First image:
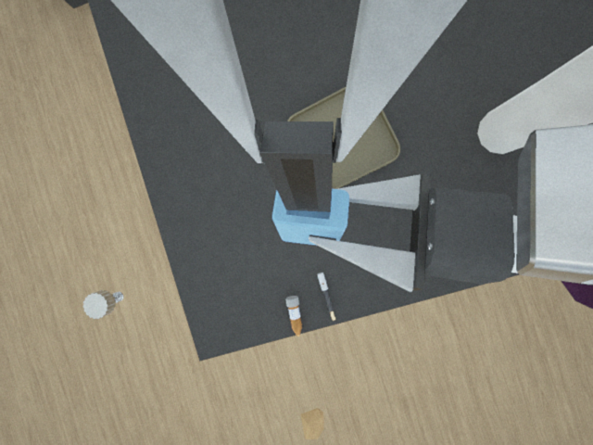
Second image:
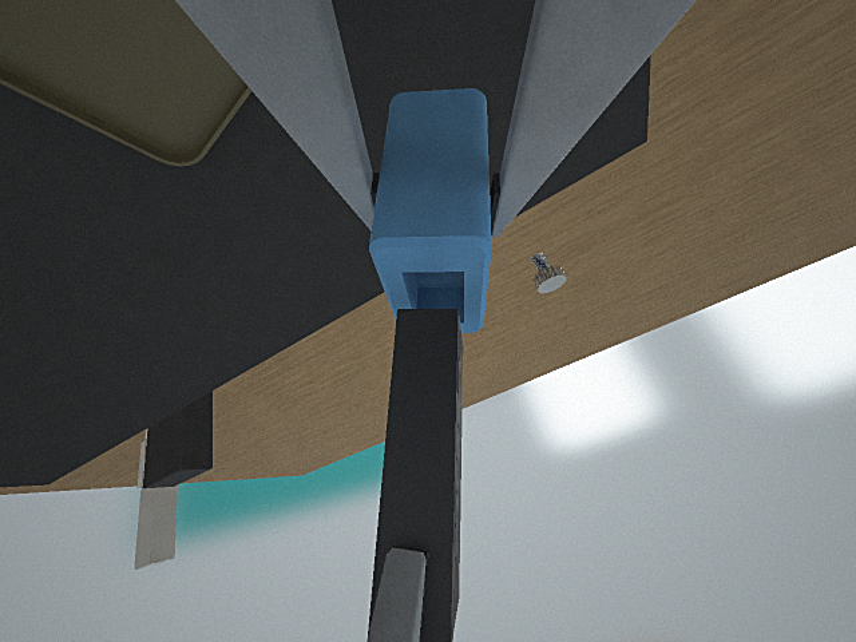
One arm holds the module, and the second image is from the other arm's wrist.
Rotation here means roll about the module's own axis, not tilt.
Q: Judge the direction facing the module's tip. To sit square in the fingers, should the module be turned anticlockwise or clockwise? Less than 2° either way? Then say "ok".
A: Clockwise
